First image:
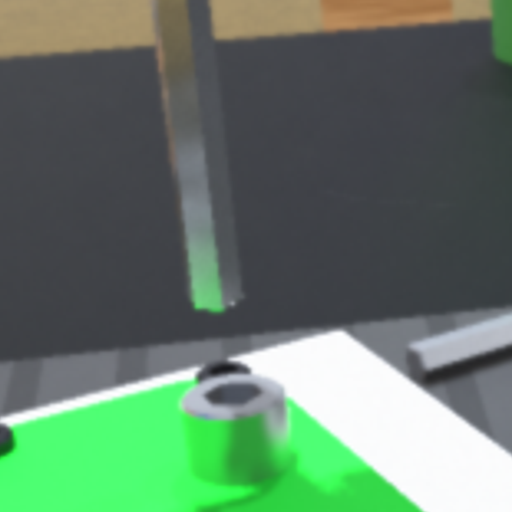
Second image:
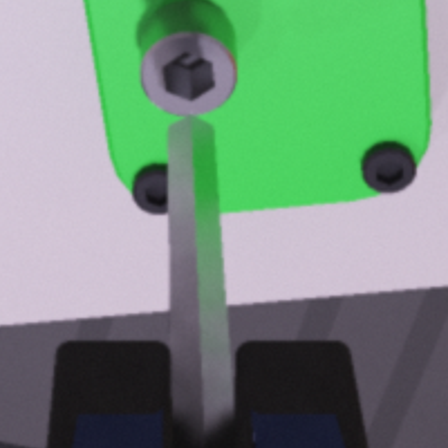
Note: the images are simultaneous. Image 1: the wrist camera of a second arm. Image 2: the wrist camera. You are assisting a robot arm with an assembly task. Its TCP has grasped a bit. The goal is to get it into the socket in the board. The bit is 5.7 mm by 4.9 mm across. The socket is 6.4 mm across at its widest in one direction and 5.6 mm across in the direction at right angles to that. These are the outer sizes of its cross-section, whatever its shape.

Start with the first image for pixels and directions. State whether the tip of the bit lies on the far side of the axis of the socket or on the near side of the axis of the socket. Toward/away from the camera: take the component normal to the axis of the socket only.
Far side

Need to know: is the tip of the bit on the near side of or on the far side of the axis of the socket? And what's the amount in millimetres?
Far side, 1 mm

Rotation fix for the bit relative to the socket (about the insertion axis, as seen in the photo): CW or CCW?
CCW

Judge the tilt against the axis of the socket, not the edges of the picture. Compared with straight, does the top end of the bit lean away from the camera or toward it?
toward

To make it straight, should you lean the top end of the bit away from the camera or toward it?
away
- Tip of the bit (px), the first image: (215, 299)
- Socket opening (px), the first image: (232, 393)
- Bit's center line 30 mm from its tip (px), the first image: (182, 19)
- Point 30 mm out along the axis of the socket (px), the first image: (197, 114)
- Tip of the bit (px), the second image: (190, 136)
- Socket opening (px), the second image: (188, 76)
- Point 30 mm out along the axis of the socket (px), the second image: (188, 235)
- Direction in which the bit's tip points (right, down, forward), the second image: [0.00, -0.43, 0.90]
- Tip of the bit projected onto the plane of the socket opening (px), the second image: (190, 87)
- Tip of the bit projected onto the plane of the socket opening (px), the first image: (227, 389)

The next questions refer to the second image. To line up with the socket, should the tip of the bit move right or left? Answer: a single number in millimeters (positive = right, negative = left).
0
